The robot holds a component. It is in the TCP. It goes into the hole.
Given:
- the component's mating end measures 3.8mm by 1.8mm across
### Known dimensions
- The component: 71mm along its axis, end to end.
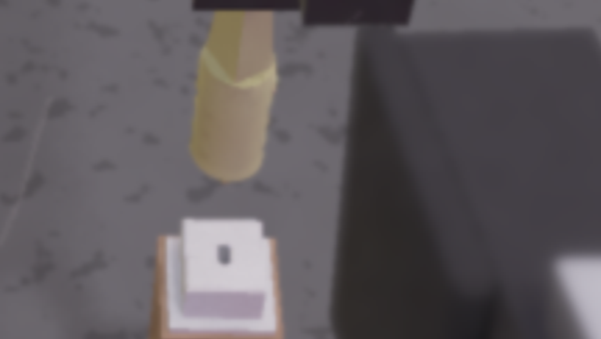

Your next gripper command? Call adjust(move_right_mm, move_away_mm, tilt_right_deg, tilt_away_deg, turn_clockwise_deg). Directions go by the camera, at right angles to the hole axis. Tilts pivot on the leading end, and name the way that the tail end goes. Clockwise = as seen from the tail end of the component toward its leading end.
adjust(1.8, 0.7, 0, 7, 30)
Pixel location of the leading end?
x=222, y=174
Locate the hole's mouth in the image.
x=224, y=254
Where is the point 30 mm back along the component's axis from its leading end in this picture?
x=241, y=40
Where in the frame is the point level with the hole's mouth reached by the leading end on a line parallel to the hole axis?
x=211, y=256
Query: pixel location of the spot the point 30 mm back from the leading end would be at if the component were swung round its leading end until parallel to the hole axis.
x=243, y=21
